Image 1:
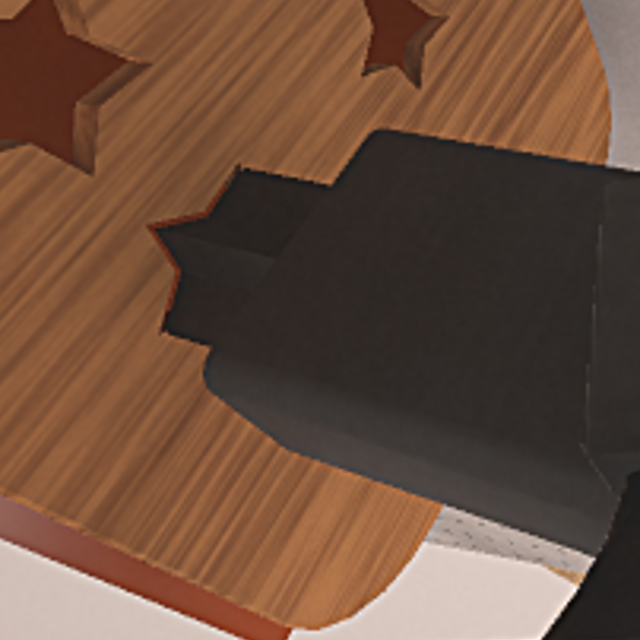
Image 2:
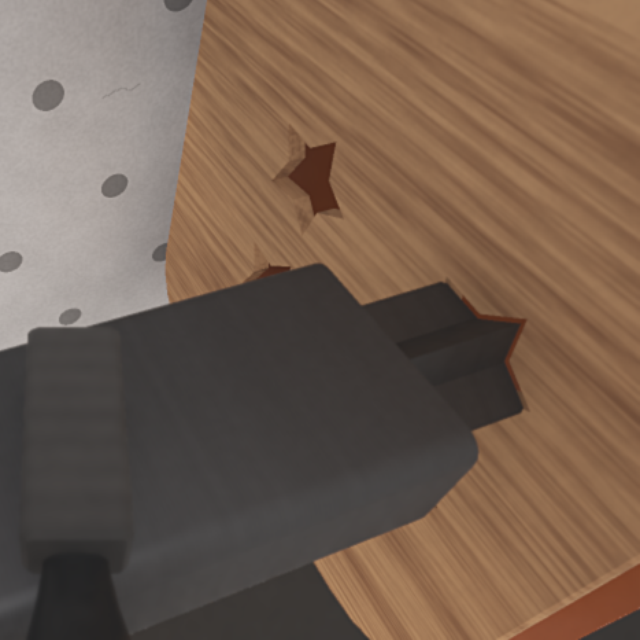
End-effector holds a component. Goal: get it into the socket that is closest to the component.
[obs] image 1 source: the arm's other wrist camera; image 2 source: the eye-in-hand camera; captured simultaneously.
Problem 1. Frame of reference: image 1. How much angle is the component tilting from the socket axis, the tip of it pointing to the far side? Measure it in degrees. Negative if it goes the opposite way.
-0.3
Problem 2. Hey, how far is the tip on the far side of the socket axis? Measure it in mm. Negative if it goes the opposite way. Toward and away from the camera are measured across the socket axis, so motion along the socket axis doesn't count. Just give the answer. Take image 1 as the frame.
0
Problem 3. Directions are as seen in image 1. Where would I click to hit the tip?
(223, 254)
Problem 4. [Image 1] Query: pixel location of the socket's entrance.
(222, 253)
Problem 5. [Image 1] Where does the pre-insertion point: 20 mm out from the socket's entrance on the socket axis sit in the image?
(405, 299)
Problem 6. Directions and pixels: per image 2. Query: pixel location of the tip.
(469, 351)
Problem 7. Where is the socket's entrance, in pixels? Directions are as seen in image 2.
(470, 350)
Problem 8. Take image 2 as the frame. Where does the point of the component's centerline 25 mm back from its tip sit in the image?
(265, 419)
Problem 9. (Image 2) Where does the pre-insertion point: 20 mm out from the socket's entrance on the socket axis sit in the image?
(309, 403)
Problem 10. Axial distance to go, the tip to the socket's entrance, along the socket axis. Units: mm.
0 mm
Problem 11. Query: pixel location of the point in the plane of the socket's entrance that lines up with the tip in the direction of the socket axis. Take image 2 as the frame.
(470, 350)
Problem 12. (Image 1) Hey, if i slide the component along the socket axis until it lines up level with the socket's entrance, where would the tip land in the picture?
(221, 254)
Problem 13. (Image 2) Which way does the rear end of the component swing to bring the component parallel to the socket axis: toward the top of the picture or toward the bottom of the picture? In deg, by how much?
0.2° down
